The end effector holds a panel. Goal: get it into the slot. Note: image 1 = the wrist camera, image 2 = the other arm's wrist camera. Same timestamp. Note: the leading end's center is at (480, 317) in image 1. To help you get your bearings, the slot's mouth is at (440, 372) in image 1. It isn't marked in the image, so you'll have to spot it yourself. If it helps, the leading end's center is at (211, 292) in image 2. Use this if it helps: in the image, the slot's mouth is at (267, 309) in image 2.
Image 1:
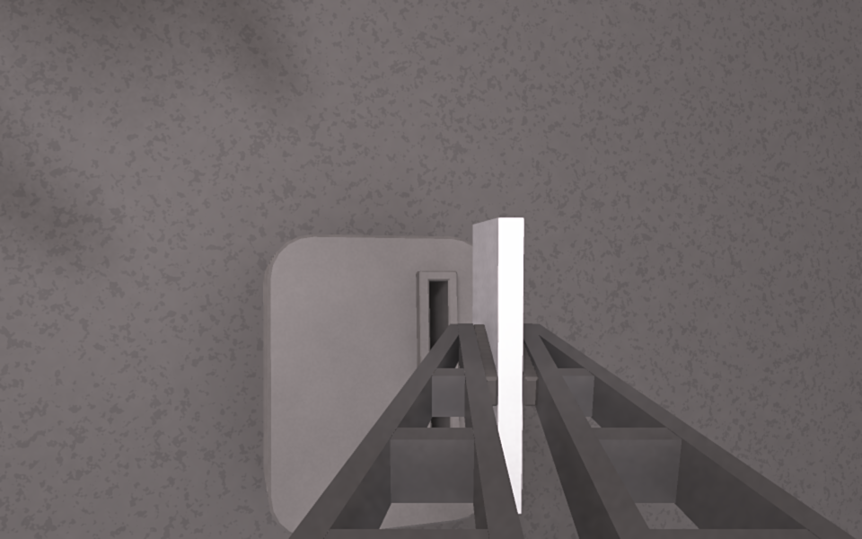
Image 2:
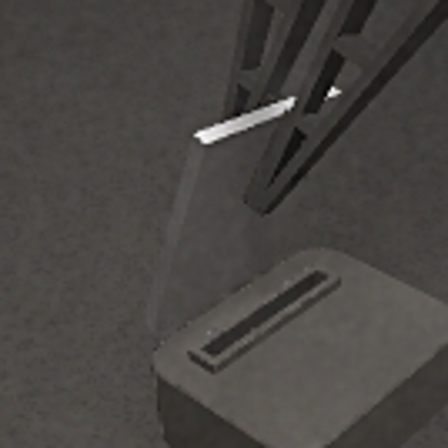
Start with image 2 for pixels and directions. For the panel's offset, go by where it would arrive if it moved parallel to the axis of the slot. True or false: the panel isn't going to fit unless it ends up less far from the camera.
False
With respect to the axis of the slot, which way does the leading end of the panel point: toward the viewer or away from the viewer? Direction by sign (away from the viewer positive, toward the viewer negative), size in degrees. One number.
+8
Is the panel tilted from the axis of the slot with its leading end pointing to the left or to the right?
Left
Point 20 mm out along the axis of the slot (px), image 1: (464, 379)
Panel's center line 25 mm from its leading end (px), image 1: (488, 331)
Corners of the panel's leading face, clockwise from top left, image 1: (472, 224), (488, 224), (487, 409), (472, 409)
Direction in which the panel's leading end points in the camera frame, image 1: [0.00, -0.05, 1.00]
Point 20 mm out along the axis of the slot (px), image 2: (266, 255)
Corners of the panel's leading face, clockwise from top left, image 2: (142, 322), (264, 257), (273, 266), (152, 331)
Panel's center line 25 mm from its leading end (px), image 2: (232, 229)
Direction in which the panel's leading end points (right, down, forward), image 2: [-0.27, 0.62, 0.73]
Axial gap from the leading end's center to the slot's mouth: 11 mm
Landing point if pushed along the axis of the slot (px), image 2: (213, 323)
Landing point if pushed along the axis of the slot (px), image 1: (465, 317)
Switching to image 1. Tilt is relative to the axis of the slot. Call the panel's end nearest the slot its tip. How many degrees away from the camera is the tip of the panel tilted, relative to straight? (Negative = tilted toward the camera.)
16°
